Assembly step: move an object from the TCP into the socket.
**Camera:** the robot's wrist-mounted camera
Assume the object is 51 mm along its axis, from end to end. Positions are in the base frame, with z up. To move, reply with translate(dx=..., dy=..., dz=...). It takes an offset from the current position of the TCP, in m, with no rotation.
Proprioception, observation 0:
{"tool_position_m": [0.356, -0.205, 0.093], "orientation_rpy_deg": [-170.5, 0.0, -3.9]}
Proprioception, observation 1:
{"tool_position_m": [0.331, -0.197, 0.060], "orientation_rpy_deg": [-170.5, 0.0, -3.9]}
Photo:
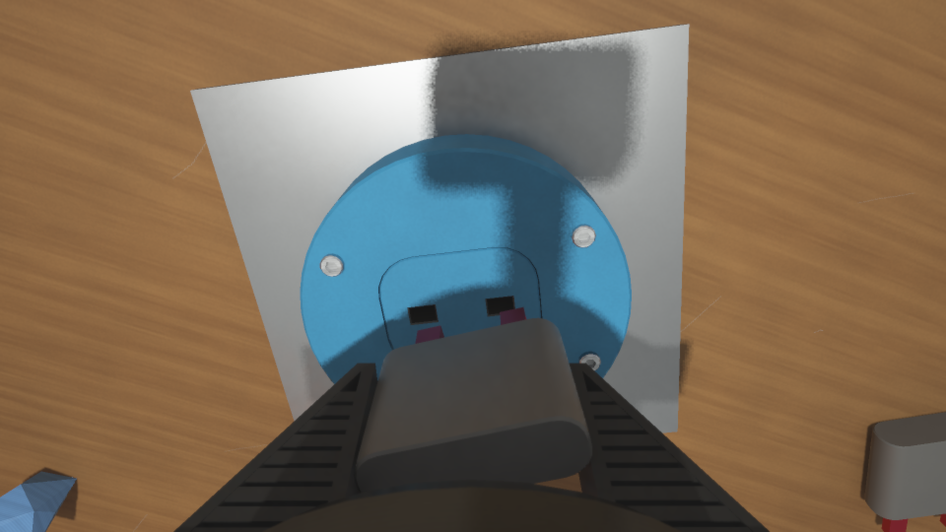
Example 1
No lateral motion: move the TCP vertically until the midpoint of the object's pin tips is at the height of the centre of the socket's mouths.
translate(dx=0.000, dy=0.000, dz=-0.011)
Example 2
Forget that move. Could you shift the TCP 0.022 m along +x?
translate(dx=0.022, dy=0.000, dz=0.000)
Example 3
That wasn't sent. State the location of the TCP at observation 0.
[0.356, -0.205, 0.093]
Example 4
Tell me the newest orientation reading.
[-170.5, 0.0, -3.9]
